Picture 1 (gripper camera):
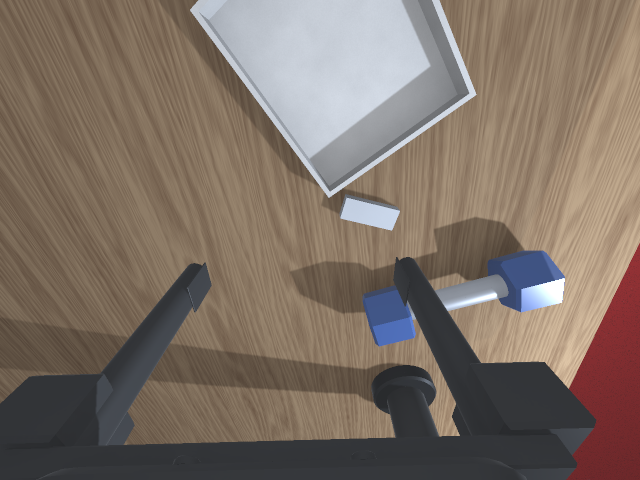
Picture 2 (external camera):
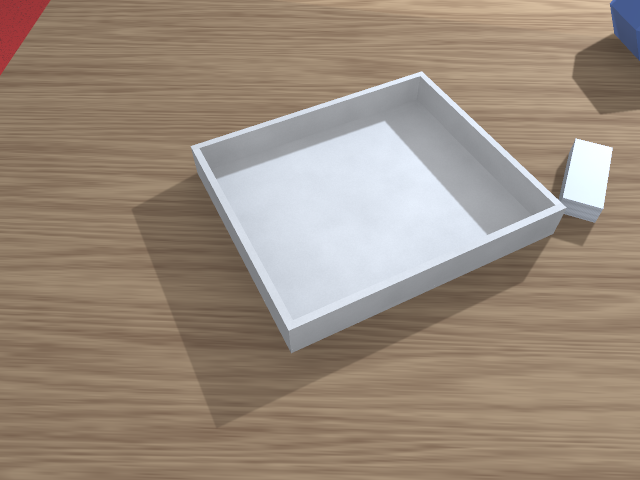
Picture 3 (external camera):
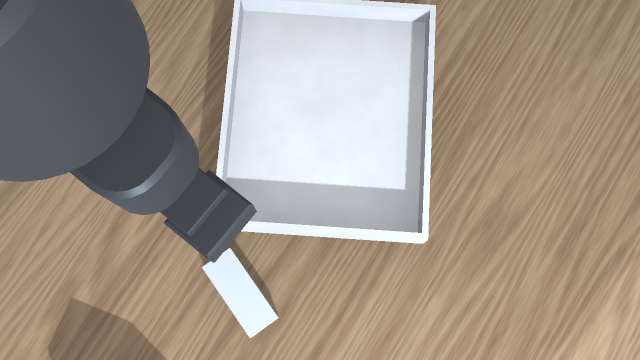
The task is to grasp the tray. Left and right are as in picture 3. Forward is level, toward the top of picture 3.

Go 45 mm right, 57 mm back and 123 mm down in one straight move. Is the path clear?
Yes
